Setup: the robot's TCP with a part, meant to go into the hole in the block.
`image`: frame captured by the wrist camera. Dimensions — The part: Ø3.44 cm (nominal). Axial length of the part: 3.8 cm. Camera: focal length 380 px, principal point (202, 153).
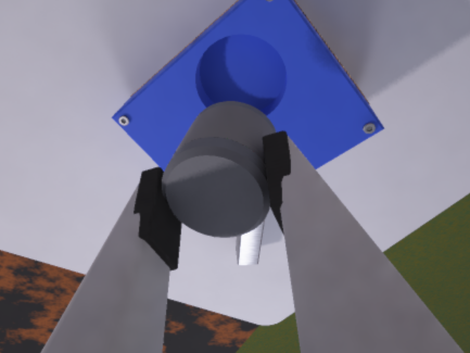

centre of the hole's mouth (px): (240, 81)
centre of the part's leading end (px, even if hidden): (233, 140)
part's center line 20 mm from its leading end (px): (224, 167)
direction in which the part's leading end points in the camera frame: [0.23, -0.49, 0.84]
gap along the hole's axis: 45.1 mm
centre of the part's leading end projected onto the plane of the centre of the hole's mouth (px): (241, 100)
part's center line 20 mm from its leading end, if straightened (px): (229, 166)
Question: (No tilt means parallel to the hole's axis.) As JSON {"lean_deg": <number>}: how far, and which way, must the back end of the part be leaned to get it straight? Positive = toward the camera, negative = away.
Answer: {"lean_deg": 3}
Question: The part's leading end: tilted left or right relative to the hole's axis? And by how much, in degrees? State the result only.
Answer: 4° right
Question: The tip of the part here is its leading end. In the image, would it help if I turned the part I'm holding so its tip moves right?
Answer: No
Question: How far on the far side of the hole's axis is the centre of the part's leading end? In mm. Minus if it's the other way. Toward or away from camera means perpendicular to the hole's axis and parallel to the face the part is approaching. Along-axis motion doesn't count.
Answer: +9.5
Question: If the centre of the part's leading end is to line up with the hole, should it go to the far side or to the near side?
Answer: near side
